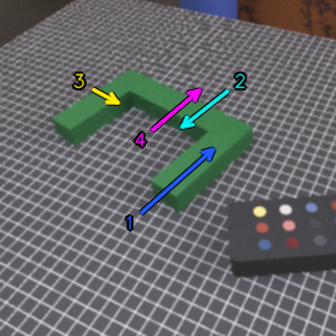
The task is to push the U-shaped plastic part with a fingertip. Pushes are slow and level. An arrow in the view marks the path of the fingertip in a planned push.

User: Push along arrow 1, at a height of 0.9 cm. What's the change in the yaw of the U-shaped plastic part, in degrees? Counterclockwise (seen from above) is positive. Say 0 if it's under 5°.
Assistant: 31
